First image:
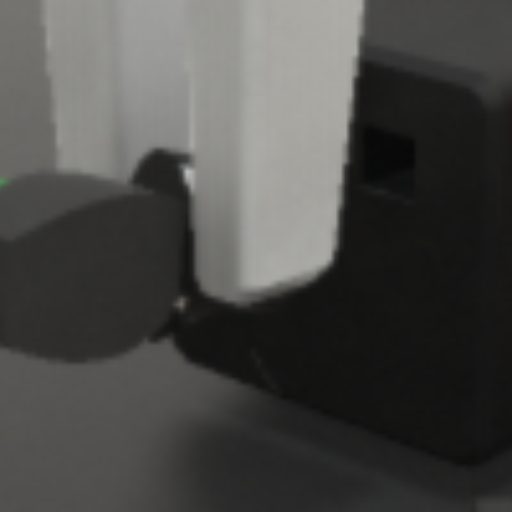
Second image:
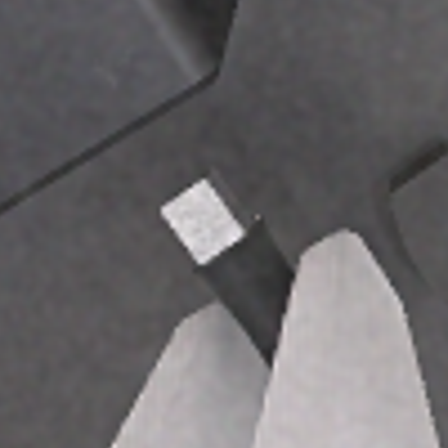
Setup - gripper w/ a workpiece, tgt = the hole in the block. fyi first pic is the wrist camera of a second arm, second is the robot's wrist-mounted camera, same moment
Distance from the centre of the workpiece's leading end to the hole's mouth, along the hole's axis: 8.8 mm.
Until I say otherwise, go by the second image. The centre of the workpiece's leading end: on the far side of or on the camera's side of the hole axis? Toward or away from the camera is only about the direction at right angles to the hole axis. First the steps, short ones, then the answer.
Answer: The second image: leading end at (187, 188), hole at (131, 114)
The first image: leading end at (316, 211), hole at (387, 163)
Let g be the gap along the axis, d the offset away from the second image's camera, and s the offset to the right in the second image
s ≈ 0.5 mm
In the second image it looks 8.4 mm out along the axis: 0.99 g - 0.17 d = 8.4
In the first image it looks 1.6 mm across the axis (down is positive): 0.74 d + 0.68 s = 1.6
Solving: g = 8.8 mm, d = 1.7 mm
Final answer: far side

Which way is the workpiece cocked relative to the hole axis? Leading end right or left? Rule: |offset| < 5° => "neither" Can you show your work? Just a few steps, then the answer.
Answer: Leading end at (187, 188)
10 mm back along its center line: (251, 276)
If it were straight, that would be at (246, 276)
The difference has a component of 4.3 px right
At about 10.94 px/mm, that's 4.3 / 10.94 = 0.4 mm
Its back end leans asin(0.4 / 10) = 2° that way, so its leading end points left
Final answer: neither

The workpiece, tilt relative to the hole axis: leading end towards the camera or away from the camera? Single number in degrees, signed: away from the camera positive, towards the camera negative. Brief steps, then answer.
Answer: Leading end at (187, 188)
10 mm back along its center line: (251, 276)
If it were straight, that would be at (246, 276)
The difference has a component of 4.6 px towards the camera
At about 3.02 px/mm, that's 4.6 / 3.02 = 1.5 mm
Its back end leans asin(1.5 / 10) = 9° that way, so its leading end points away from the camera
Final answer: 9
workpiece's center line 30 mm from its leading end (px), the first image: (70, 265)
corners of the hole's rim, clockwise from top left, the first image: (362, 125), (413, 139), (411, 201), (361, 186)
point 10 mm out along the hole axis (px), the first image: (306, 192)
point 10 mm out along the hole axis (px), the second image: (192, 205)
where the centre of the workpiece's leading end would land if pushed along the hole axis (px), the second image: (133, 108)
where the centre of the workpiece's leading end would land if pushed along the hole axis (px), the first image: (386, 184)
